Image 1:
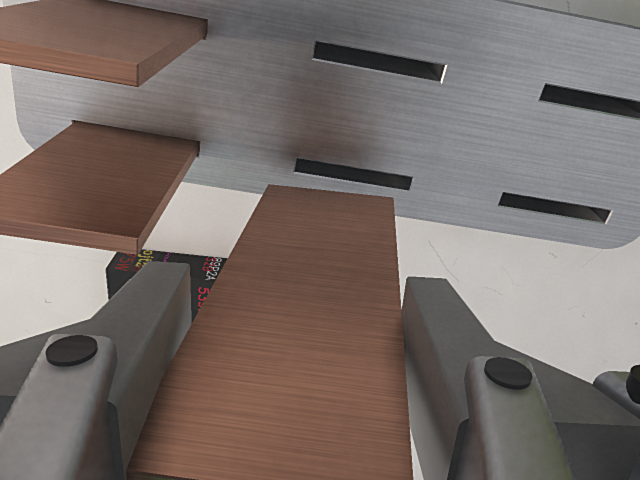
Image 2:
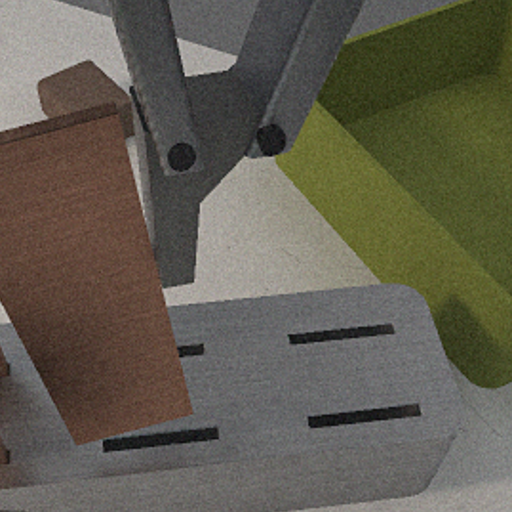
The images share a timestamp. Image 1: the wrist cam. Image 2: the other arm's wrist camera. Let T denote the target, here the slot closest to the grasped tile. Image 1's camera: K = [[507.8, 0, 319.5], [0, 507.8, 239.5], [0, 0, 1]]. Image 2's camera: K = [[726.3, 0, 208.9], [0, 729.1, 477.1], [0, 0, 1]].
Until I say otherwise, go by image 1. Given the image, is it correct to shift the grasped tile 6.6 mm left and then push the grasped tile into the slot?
Not yet. That move goes the wrong way. Tilt the grasped tile's back end 6° right and 4° to the far side, pivoting on its leading end. Turn it 6° clockwise, as seen from its back end. Shift the grasped tile 6.6 mm right. Then push it straight in.
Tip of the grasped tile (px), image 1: [330, 196]
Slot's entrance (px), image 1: [353, 175]
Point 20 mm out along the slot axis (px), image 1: [359, 208]
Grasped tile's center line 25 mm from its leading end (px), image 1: [319, 242]
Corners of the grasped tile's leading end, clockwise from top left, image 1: [268, 183], [393, 197], [391, 209], [268, 196]
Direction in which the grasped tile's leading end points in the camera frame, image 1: [0.10, -0.45, 0.89]
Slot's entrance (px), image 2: [160, 438]
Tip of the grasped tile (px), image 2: [134, 425]
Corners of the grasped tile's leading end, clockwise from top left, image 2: [74, 435], [190, 404], [193, 414], [76, 446]
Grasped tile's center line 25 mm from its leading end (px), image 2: [110, 363]
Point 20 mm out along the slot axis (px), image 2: [155, 395]
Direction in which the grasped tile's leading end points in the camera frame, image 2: [0.12, 0.49, 0.86]
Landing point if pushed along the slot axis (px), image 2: [138, 448]
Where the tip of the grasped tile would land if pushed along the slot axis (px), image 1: [329, 178]
